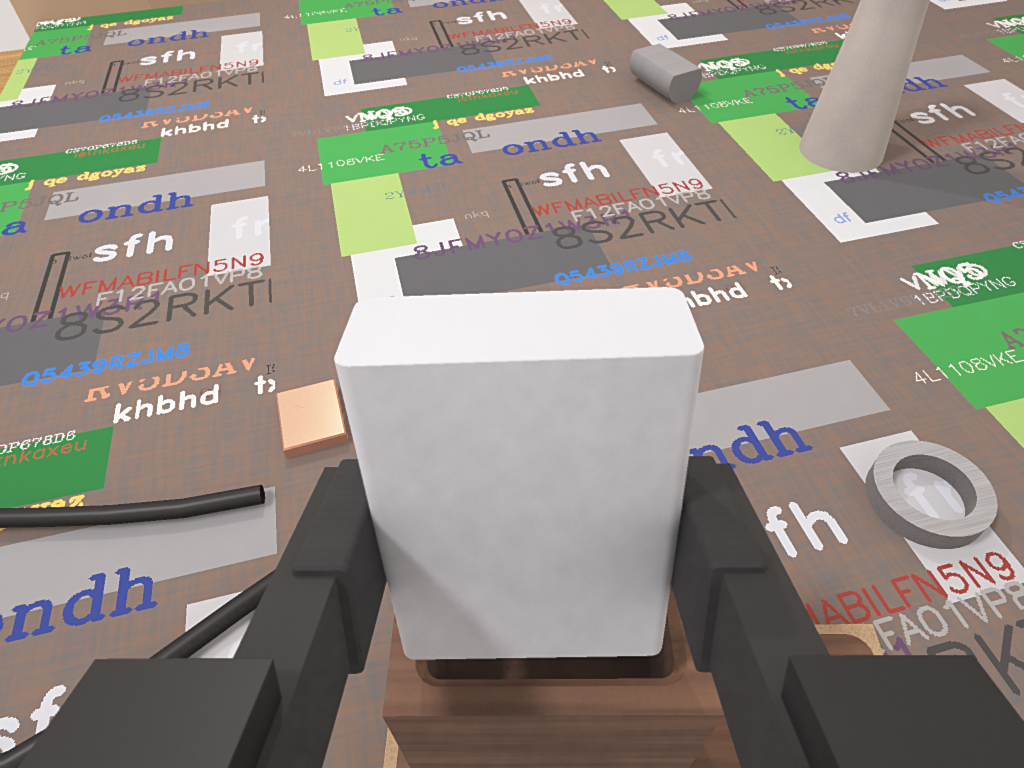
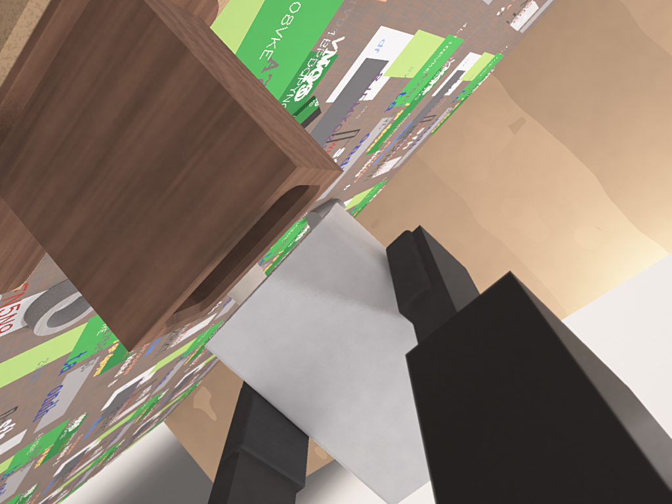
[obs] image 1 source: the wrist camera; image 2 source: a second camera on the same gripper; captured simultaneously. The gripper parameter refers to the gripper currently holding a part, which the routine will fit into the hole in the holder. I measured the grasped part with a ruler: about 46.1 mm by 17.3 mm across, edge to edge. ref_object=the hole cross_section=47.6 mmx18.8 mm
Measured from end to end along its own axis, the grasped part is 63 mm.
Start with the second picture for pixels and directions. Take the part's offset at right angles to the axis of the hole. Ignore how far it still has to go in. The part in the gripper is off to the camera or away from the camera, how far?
To the camera, 3 mm.
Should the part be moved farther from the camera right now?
Yes
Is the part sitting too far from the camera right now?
No
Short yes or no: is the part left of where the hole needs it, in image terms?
No
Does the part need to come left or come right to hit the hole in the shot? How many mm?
Left, 2 mm
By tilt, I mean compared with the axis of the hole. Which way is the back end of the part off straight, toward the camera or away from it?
Away from the camera, by 10°.
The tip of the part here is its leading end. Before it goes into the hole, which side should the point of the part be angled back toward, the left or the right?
It should be angled back toward the right.
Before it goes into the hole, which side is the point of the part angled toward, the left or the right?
It's angled toward the left.
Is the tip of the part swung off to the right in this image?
No.
